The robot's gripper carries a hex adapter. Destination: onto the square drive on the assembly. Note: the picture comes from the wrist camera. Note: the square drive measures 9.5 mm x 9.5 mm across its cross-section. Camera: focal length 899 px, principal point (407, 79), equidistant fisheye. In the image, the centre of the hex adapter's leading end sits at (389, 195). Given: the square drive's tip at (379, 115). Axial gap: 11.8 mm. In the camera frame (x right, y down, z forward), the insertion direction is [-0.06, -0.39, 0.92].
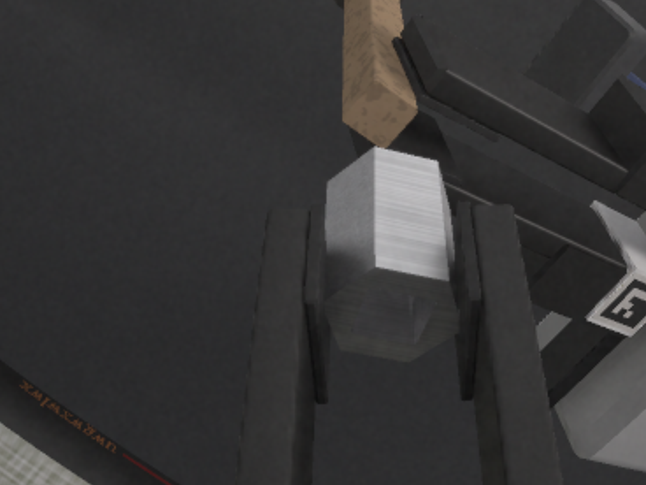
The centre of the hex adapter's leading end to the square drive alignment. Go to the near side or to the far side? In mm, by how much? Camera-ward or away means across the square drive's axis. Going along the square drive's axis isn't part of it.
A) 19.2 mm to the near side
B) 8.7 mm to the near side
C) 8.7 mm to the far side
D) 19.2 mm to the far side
B
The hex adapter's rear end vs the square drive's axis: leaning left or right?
left
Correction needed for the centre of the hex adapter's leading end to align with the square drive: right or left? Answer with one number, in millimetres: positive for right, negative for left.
-0.5
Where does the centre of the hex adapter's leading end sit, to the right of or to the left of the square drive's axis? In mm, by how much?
0.5 mm right
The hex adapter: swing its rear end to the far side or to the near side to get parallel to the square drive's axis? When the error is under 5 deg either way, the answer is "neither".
near side
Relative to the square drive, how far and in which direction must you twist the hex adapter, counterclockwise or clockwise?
Twist it 22° clockwise.
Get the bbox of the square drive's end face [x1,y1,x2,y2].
[340, 79, 419, 150]
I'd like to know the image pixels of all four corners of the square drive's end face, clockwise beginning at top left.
(375, 79), (419, 111), (384, 150), (340, 119)
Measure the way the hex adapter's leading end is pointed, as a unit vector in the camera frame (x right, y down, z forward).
[-0.03, -0.54, 0.84]
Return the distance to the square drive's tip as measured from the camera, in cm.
15.3 cm
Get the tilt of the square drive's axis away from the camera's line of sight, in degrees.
26
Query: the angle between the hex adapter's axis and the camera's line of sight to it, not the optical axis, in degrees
40
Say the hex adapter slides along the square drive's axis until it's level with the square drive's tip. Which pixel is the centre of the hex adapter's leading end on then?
(386, 160)
